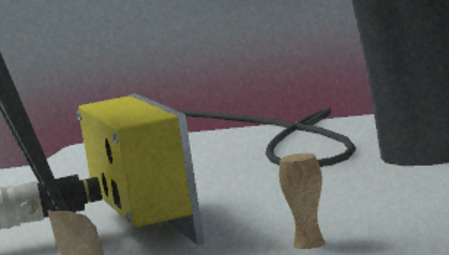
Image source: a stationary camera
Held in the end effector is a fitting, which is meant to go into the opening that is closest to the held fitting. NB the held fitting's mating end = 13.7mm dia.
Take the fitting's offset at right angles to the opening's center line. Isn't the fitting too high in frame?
No
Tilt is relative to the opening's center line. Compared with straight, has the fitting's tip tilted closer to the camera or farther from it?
Closer to the camera.
